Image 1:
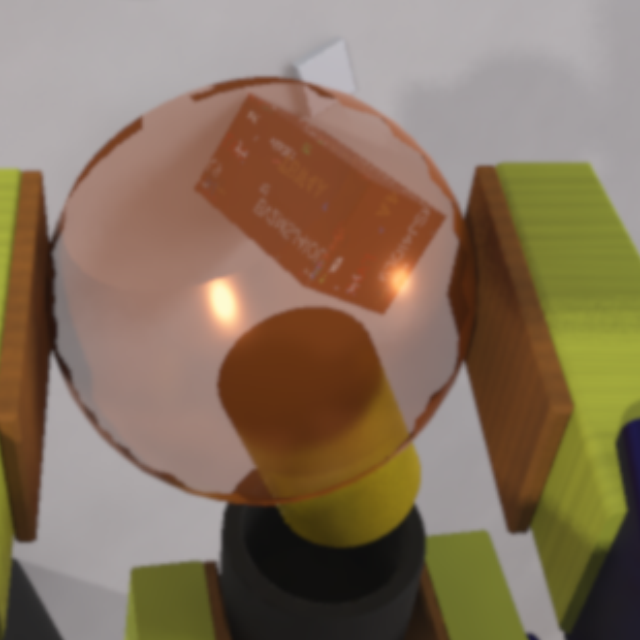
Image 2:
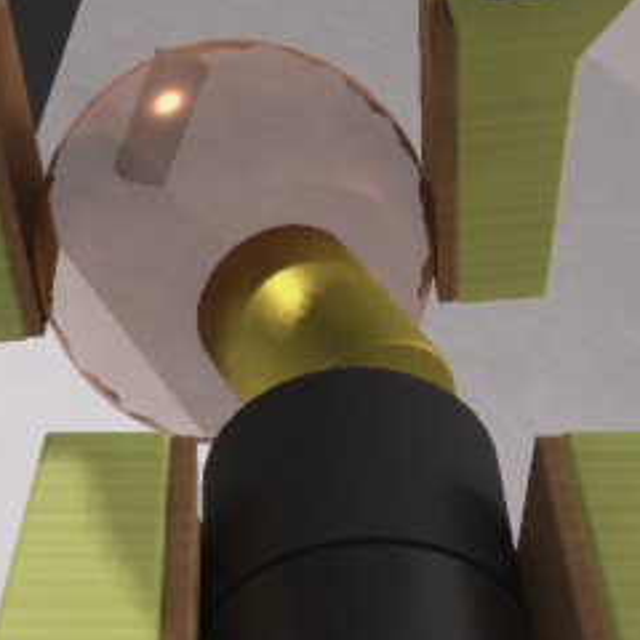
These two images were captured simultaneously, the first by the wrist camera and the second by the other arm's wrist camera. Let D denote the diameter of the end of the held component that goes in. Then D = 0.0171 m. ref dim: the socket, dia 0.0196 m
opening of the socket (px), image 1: (324,529)
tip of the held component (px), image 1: (350,485)
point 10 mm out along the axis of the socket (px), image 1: (331,480)
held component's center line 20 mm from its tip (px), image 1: (299,378)
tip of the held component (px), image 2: (372,424)
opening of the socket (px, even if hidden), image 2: (349,483)
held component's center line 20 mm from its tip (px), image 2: (286,313)
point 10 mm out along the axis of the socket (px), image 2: (343,409)
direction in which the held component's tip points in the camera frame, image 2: [0.36, 0.59, -0.72]
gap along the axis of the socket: 0.82 cm
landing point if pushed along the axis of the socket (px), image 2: (378,485)
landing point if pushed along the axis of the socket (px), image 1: (343,525)
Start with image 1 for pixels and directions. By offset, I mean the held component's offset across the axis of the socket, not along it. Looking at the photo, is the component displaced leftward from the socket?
No
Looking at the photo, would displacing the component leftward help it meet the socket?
Yes
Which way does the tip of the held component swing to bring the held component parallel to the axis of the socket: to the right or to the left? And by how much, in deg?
left, 21°
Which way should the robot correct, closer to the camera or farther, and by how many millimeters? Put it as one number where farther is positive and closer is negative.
-1.1 mm
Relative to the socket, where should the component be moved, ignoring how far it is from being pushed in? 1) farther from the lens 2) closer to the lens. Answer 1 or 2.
2
